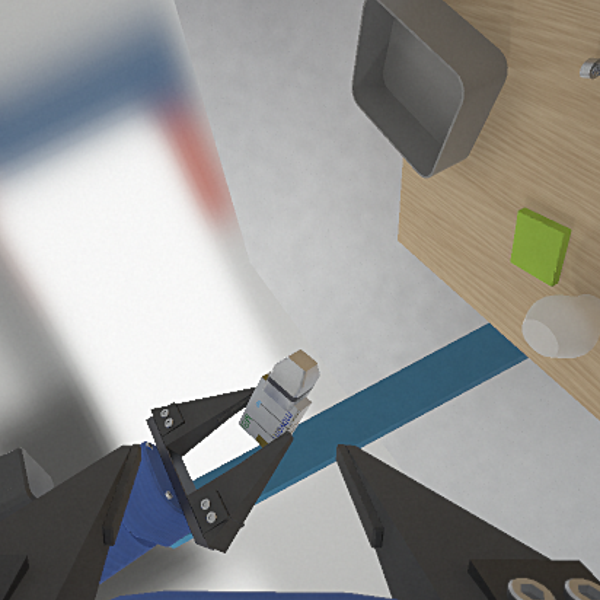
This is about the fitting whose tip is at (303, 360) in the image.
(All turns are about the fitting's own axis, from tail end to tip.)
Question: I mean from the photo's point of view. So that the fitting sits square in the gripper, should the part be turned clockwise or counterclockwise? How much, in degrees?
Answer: Clockwise, 22°

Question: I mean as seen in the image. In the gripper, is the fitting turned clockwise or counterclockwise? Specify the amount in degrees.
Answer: Counterclockwise, 22°

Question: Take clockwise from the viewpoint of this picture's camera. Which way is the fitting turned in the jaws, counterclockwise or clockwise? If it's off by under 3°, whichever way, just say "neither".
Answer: Counterclockwise

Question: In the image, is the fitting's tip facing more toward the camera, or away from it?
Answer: Toward
